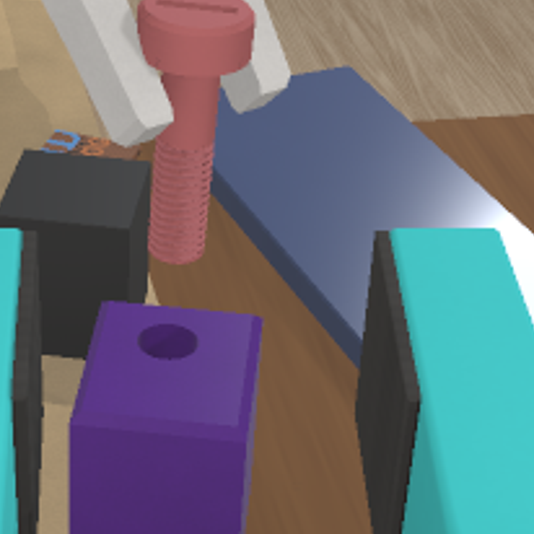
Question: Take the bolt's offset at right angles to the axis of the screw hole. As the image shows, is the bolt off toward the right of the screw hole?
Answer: Yes

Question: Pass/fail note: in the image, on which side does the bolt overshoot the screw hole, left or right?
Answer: Right

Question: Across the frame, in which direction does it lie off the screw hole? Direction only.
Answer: right

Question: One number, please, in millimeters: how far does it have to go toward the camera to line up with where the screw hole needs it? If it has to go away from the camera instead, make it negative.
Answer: -3.7 mm

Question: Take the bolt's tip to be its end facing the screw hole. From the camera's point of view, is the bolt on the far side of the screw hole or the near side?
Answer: The near side

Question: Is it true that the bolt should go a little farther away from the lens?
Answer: Yes

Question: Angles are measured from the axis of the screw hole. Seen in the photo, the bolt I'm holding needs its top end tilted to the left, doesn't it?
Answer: Yes

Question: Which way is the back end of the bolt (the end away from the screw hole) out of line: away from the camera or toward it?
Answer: Away from the camera

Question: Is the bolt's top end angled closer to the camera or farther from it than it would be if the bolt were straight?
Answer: It's angled farther from the camera.

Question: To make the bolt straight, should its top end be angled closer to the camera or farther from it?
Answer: It should be angled closer to the camera.
